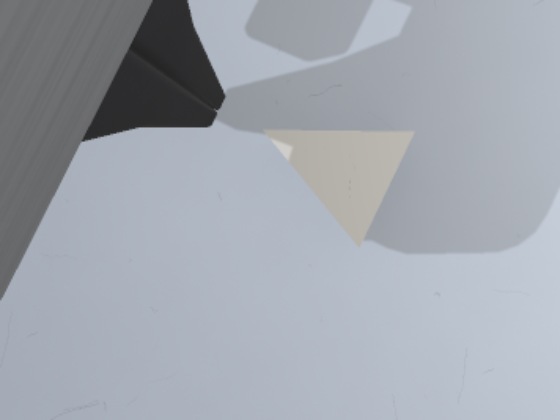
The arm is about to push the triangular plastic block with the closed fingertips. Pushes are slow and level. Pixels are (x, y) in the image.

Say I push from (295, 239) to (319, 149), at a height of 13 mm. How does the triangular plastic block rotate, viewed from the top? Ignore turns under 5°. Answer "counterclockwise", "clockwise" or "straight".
clockwise
